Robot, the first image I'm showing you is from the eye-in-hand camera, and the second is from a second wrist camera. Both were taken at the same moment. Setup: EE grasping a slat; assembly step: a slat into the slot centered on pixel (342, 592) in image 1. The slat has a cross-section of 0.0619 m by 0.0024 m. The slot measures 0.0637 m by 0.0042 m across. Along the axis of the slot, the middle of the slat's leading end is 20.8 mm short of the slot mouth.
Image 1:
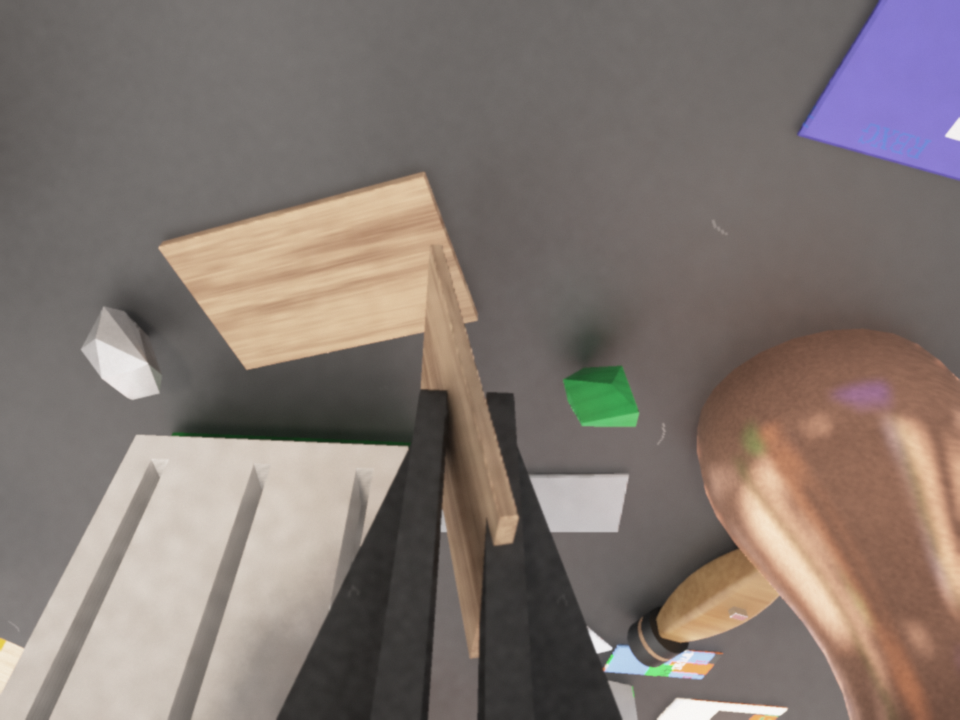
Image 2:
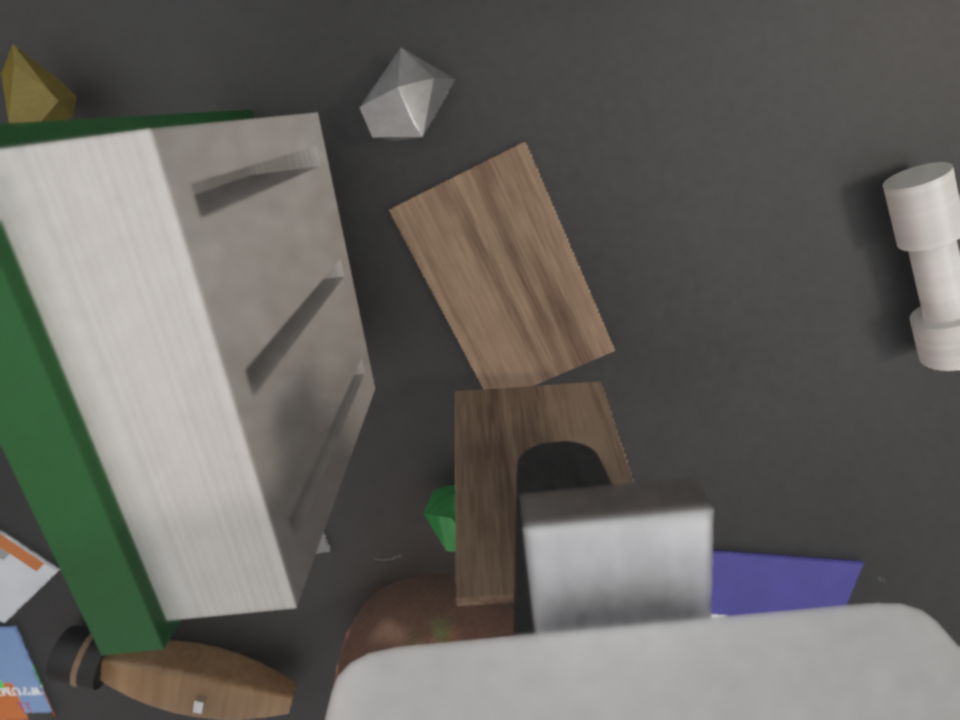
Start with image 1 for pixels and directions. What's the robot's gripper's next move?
Swing the slat's back end 4° left, pivoting on its leading end. Turn it 12° clockwise, as seen from its back end. Shift the slat 22 mm left and 5 mm toward the camera. Then slide it straight in.
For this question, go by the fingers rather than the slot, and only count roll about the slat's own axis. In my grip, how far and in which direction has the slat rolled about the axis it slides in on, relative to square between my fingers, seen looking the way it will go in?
12° counterclockwise
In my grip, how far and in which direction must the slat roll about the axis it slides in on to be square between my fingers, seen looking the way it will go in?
12° clockwise
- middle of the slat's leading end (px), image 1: (447, 499)
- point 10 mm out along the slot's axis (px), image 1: (337, 567)
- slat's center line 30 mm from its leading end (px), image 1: (459, 390)
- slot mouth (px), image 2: (335, 428)
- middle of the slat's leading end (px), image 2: (455, 479)
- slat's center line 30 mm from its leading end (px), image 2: (589, 470)
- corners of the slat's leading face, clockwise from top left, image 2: (454, 391), (455, 399), (456, 604), (455, 596)
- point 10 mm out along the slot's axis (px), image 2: (385, 423)
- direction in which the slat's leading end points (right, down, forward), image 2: [-1.00, 0.07, 0.00]
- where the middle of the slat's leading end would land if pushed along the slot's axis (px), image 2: (364, 489)
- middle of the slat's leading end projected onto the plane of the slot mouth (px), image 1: (446, 555)
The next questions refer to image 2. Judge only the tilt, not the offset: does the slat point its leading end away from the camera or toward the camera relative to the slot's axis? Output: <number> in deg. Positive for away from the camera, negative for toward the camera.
-3
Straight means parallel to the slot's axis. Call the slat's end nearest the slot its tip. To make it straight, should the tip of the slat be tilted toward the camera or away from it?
The tip should be tilted 3° away from the camera.
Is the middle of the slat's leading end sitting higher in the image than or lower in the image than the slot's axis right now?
lower
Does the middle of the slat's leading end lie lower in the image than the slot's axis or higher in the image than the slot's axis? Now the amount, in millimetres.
lower, 13 mm
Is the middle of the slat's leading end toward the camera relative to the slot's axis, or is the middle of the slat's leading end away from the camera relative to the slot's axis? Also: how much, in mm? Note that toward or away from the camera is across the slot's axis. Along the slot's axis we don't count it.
away, 19 mm
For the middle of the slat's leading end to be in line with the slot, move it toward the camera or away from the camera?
toward
